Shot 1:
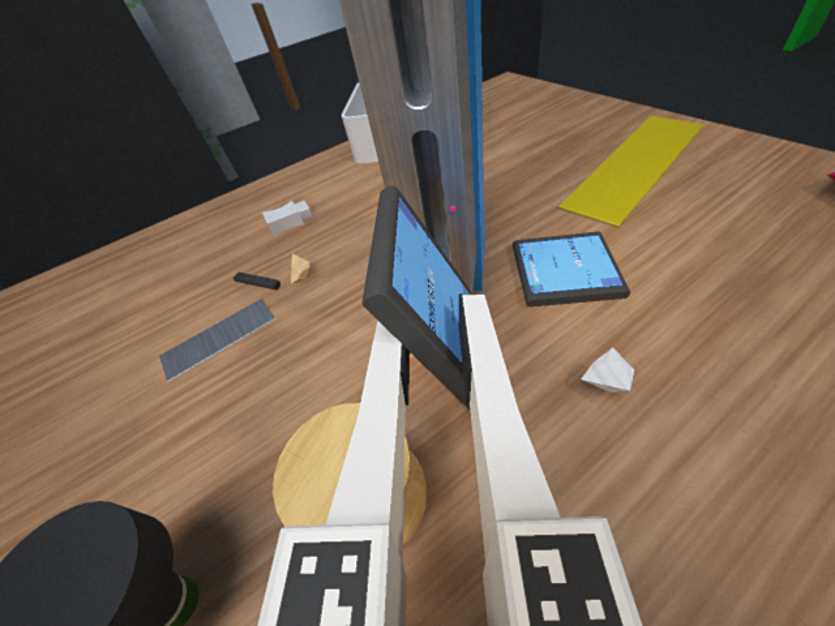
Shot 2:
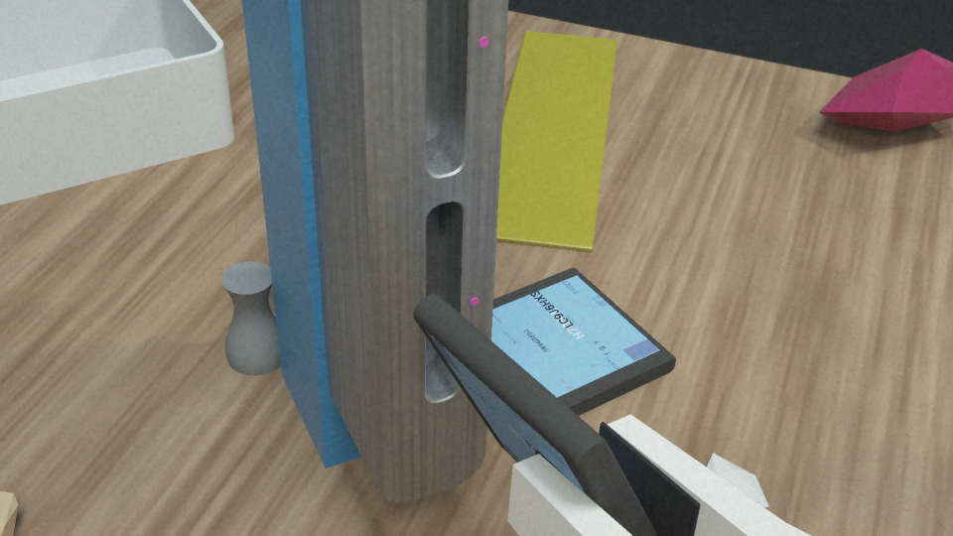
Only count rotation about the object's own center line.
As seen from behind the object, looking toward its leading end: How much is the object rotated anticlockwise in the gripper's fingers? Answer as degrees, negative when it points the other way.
29.5
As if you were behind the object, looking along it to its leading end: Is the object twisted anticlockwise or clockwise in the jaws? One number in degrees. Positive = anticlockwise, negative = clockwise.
29.5
